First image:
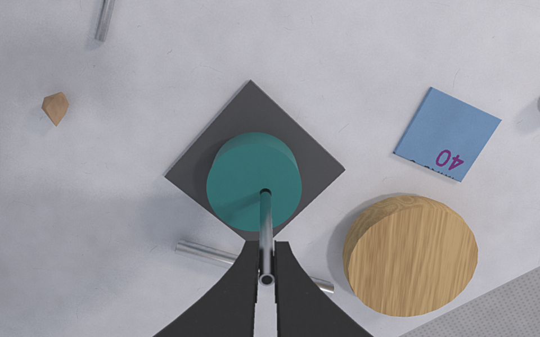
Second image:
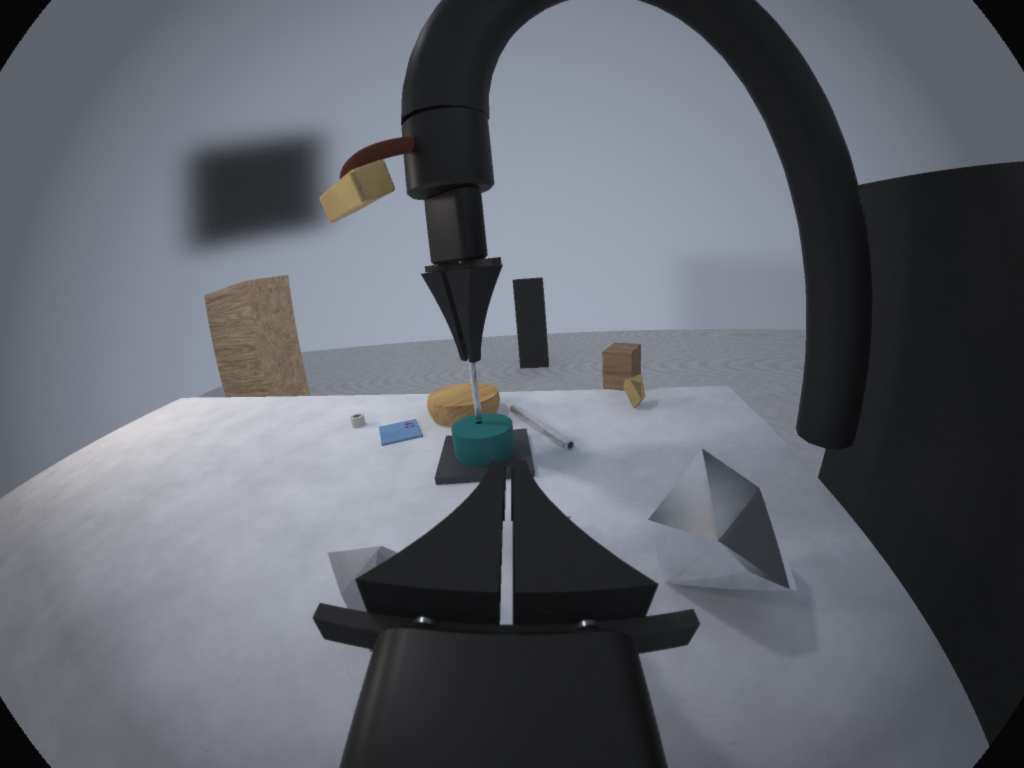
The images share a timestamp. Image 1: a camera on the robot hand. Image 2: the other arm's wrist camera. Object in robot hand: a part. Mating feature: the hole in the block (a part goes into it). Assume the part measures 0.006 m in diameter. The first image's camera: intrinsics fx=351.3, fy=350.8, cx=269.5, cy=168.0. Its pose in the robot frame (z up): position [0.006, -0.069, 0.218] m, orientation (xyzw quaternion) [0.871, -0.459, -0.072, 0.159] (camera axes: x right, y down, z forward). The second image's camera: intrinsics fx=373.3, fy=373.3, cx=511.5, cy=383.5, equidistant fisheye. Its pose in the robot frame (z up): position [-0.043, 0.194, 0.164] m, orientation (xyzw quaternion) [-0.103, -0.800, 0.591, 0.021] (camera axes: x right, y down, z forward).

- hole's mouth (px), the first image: (265, 194)
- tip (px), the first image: (265, 196)
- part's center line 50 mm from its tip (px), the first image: (266, 244)
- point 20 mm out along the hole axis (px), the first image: (265, 209)
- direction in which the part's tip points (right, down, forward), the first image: [-0.02, -0.34, 0.94]
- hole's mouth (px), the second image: (479, 422)
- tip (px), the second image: (478, 418)
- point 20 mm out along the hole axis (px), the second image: (476, 401)
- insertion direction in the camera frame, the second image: [0.09, 0.95, 0.30]
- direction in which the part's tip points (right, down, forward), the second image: [0.09, 0.95, 0.30]
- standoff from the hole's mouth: 0.004 m
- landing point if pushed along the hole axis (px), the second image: (479, 422)
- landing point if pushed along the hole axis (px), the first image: (265, 194)
